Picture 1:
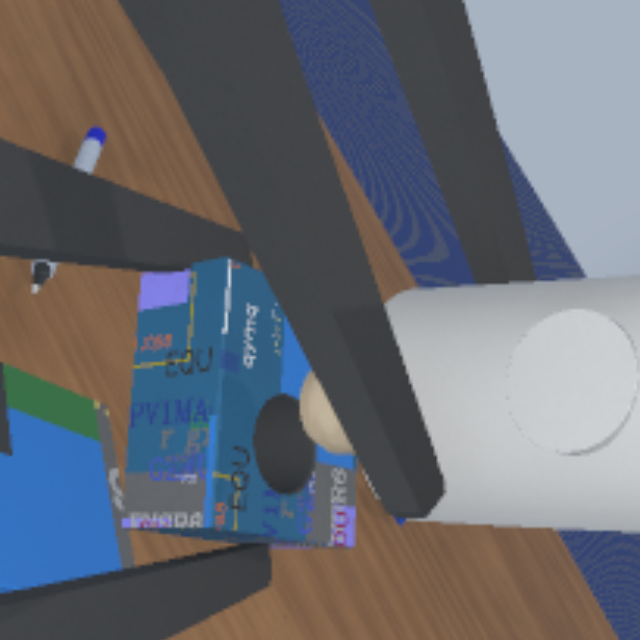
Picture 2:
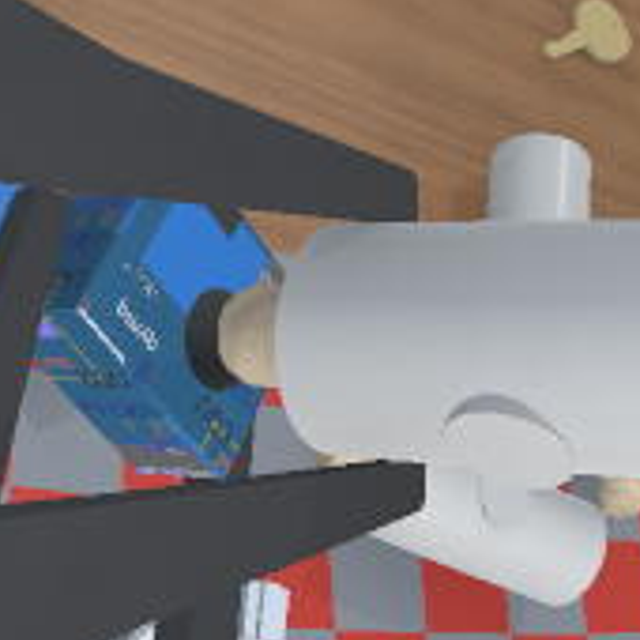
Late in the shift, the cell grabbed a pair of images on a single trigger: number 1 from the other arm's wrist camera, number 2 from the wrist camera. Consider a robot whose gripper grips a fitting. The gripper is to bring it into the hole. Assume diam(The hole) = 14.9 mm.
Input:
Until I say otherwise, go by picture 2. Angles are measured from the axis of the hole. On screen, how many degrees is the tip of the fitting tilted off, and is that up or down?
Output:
3°, up

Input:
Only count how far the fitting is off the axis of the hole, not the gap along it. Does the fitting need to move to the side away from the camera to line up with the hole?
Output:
Yes

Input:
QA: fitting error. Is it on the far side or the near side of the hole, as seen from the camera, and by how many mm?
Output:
Near side, 5.9 mm

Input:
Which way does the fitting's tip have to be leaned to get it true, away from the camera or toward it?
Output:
Away

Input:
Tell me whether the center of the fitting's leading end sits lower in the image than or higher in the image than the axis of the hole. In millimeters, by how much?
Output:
higher, 0.7 mm
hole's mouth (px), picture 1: (286, 444)
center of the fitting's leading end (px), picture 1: (324, 404)
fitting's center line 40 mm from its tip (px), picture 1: (572, 404)
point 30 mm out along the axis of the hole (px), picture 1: (455, 431)
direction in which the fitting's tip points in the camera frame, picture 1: [-0.81, 0.07, 0.59]
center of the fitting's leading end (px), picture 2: (241, 334)
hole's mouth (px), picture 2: (218, 339)
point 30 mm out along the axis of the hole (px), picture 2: (382, 336)
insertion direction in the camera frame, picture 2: [-0.89, 0.08, 0.45]
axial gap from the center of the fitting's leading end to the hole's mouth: 9.4 mm
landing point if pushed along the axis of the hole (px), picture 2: (193, 334)
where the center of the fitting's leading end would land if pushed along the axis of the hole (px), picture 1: (274, 409)

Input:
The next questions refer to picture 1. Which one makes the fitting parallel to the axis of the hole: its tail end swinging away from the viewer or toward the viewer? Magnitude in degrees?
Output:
away, 1°
